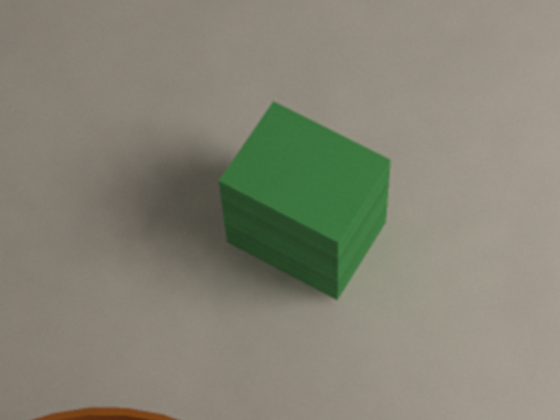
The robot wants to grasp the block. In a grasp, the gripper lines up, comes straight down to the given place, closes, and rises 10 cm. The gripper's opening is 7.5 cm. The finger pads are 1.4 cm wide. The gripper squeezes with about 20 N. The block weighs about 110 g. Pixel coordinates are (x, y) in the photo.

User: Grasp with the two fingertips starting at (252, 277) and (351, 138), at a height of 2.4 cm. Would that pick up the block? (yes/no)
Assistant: yes
